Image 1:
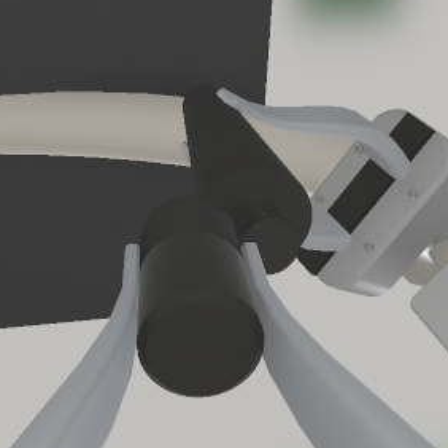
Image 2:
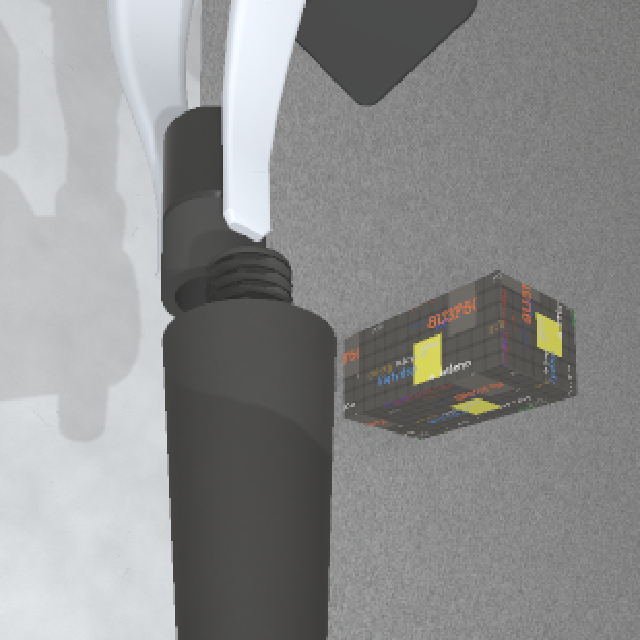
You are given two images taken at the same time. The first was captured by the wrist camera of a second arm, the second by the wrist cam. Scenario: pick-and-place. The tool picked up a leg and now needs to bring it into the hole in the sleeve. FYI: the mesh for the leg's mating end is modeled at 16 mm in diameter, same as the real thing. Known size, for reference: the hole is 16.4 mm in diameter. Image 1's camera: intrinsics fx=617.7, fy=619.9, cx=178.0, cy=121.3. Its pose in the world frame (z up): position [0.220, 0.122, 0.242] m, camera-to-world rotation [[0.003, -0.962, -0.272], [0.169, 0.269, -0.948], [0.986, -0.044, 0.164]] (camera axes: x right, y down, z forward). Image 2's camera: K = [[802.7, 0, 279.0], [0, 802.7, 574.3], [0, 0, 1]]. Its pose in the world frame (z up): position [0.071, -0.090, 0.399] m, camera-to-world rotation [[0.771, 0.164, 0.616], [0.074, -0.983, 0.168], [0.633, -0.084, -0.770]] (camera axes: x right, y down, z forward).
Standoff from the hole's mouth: 7.2 mm
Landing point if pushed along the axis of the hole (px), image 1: [275, 264]
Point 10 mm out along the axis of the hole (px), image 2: [214, 342]
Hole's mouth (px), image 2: [214, 299]
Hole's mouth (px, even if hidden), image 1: [188, 239]
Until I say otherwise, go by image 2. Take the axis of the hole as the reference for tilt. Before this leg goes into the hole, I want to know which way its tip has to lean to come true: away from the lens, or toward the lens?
Away from the lens
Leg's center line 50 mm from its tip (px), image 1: [233, 169]
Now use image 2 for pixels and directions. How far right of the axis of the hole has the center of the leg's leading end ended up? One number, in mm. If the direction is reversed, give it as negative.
6.8
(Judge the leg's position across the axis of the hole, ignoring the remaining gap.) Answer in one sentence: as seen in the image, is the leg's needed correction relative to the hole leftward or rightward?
Its needed correction is leftward.
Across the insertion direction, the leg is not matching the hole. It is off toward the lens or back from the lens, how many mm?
Toward the lens, 20.6 mm.
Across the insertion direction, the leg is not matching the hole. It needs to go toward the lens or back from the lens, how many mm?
Back from the lens, 20.6 mm.
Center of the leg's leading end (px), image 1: [269, 249]
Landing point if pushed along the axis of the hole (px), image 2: [248, 234]
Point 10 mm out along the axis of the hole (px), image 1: [185, 220]
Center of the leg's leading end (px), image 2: [249, 268]
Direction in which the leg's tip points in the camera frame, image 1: [0.10, 0.32, -0.94]
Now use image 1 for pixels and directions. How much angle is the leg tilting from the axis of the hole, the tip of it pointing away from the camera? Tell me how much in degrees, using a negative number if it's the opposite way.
3
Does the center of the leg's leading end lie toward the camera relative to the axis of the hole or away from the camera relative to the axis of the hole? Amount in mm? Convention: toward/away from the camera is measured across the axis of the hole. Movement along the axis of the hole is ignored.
Away, 11.7 mm
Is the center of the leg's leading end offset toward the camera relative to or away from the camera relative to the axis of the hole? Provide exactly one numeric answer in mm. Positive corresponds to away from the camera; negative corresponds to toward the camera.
11.7
